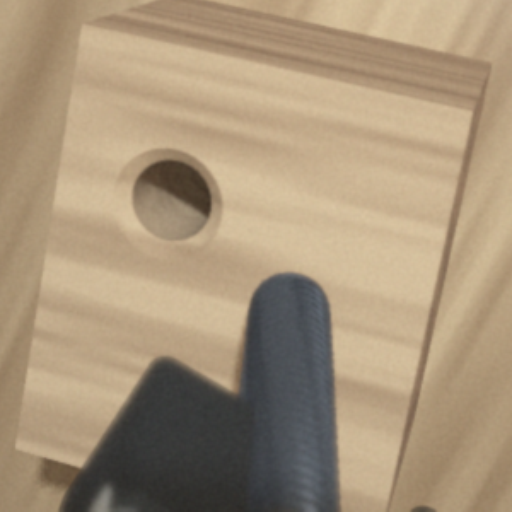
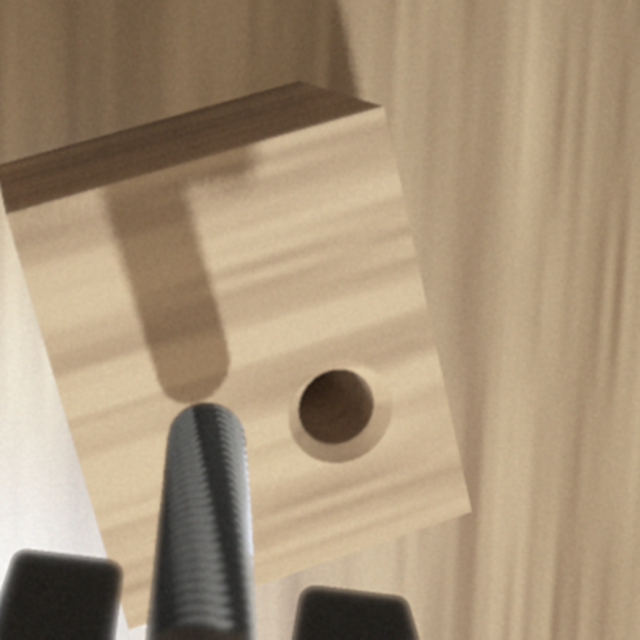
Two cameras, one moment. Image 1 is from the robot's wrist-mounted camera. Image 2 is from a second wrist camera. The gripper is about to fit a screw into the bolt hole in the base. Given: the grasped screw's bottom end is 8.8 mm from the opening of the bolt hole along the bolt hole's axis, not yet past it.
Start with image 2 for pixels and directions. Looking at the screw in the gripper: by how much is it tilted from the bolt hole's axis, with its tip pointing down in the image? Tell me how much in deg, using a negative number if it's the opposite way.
-2

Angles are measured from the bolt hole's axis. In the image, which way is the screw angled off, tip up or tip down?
Tip up
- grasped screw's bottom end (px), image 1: (289, 309)
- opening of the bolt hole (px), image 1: (167, 204)
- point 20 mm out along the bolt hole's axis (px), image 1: (113, 249)
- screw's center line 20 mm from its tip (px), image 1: (287, 385)
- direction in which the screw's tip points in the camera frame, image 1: [0.00, -0.21, 0.98]
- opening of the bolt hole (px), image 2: (340, 411)
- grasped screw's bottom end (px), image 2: (206, 437)
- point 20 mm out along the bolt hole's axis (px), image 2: (391, 468)
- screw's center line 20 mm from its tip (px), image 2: (204, 510)
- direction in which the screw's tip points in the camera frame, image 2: [0.00, -0.21, 0.98]
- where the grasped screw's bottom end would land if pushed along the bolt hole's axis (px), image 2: (193, 413)
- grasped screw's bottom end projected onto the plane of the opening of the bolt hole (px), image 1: (304, 286)
